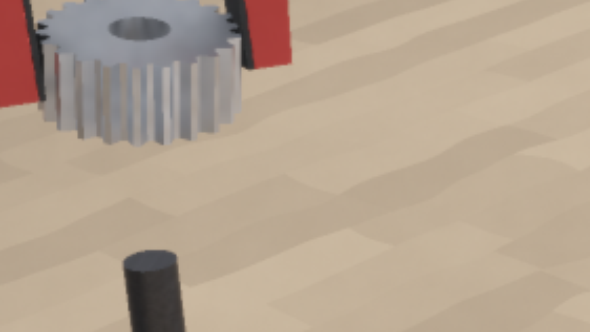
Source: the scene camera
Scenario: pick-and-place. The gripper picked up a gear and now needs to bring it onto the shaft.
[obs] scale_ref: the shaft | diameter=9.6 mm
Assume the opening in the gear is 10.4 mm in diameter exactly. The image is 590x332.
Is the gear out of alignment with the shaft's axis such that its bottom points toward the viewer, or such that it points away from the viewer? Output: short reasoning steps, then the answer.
Bottom at [140, 104]
10 mm back along its center line: [139, 49]
If it were straight, that would be at [133, 47]
The difference has a component of 1.5 px toward the viewer
At about 1.87 px/mm, that's 1.5 / 1.87 = 0.8 mm
Its tail end leans asin(0.8 / 10) = 5° that way, so its bottom points away from the viewer
Answer: Away

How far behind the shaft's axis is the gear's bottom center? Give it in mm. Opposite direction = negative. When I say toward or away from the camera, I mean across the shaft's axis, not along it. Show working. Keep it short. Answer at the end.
Bottom at [140, 104], shaft at [149, 260]
Gap along the axis ≈ 31.7 mm
Pushed straight on, it lands at [161, 276]
Its miss has a component of 17.0 px toward the viewer
Scale that way ≈ 2.26 px/mm
Offset = 17.0 / 2.26 = 7.5 mm
Answer: -7.5

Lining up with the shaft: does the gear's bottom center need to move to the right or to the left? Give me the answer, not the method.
Left
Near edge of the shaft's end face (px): [151, 271]
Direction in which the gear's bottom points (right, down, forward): [-0.07, 0.88, 0.47]
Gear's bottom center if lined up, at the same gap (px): [128, 90]
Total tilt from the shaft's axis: 7 degrees
